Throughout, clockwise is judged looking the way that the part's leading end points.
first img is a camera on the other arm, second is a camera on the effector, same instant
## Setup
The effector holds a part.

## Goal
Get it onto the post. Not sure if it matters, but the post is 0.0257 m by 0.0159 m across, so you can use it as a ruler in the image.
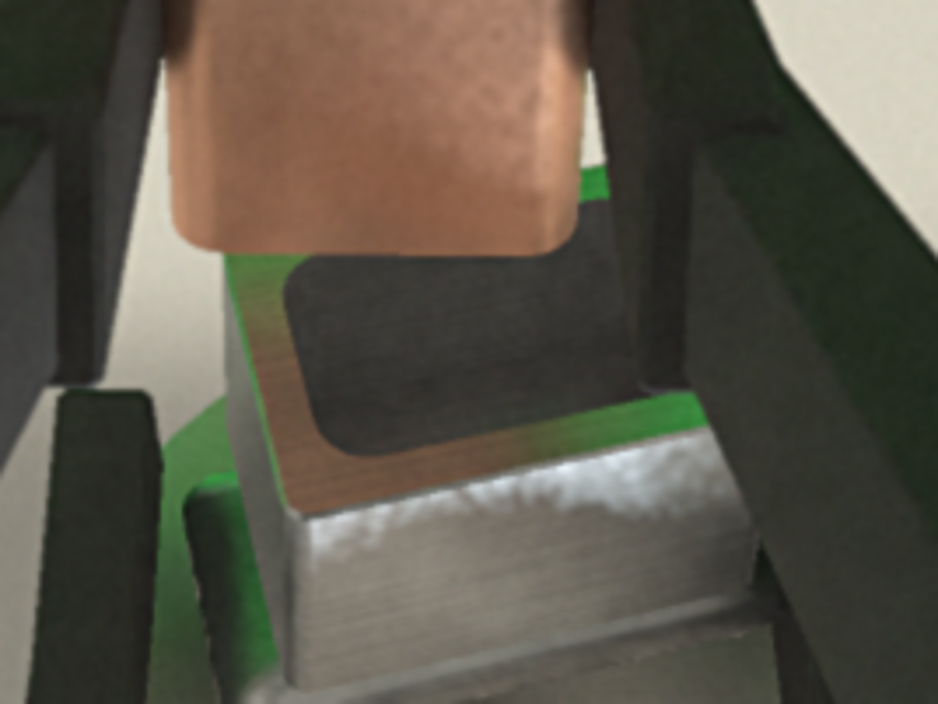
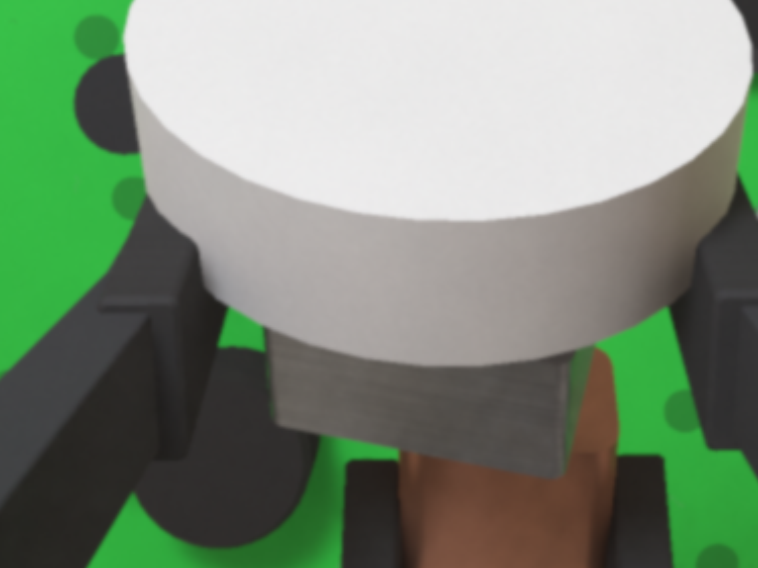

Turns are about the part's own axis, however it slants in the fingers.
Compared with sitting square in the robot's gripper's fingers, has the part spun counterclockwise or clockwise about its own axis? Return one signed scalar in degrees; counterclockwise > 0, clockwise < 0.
-14.5
